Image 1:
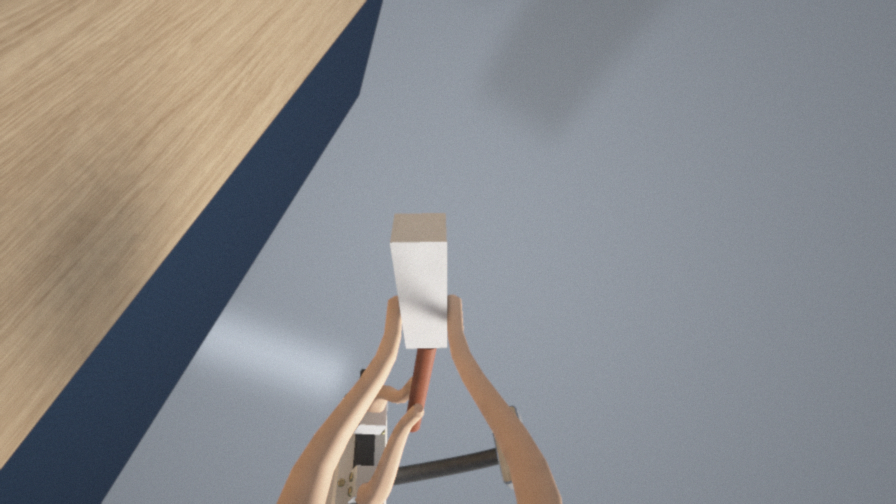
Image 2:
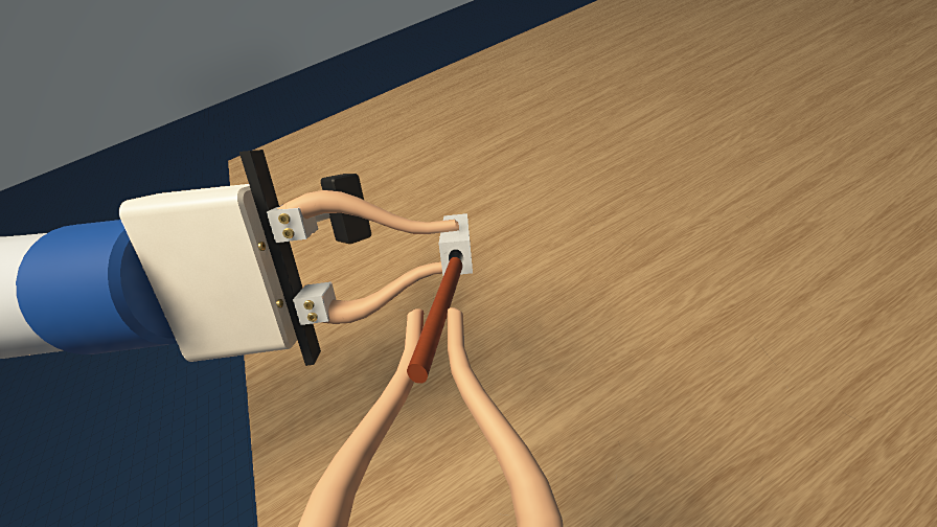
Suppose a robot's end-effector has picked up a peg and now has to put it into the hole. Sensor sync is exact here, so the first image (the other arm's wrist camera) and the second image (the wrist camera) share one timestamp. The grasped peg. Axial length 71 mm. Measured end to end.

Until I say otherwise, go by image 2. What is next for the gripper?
Tilt the peg's rear end 10° right and 11° closer to the camera, pivoting on its tip. Twist it 3° counterclockwise, as seen from its rear end. Then slide it straight in.

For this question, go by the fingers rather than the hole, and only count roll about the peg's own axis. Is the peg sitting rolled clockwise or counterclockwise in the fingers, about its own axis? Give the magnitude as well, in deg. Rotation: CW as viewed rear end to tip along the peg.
3° counterclockwise
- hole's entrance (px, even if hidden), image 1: (426, 332)
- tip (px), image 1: (427, 344)
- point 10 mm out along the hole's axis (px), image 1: (427, 344)
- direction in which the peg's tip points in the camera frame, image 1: [0.16, -0.85, -0.50]
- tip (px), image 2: (455, 265)
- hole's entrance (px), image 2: (456, 258)
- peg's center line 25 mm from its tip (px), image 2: (445, 294)
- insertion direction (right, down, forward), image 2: [-0.01, -0.35, 0.94]
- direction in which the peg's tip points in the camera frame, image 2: [0.16, -0.52, 0.84]
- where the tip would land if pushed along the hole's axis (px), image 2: (455, 258)
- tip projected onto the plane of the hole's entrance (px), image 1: (426, 332)

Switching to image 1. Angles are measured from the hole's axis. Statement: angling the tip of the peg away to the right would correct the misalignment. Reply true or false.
false

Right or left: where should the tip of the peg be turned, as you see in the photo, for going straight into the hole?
left
